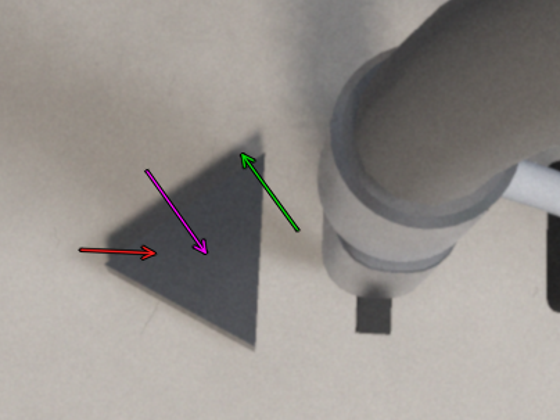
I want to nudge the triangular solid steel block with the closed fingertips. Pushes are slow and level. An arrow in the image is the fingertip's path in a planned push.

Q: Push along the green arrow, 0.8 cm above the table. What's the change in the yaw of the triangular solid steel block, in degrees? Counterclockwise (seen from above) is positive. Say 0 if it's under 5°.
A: 15
